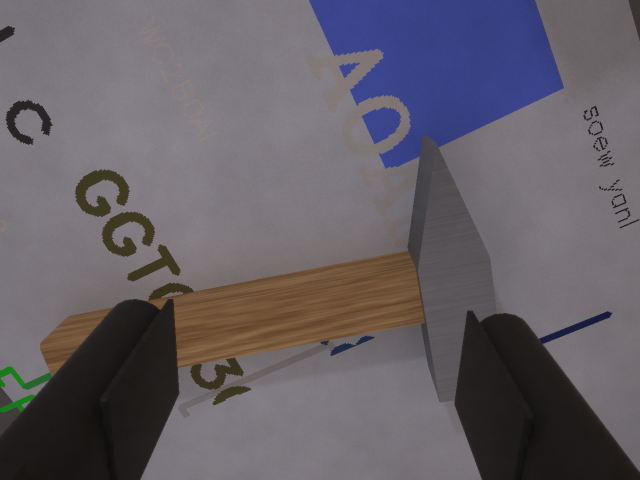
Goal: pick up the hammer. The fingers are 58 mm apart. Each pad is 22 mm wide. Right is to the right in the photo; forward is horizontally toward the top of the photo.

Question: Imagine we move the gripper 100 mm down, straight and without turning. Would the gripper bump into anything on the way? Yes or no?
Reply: No

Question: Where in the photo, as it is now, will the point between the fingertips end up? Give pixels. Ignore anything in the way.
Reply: [323, 216]

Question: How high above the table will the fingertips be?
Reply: 41 mm
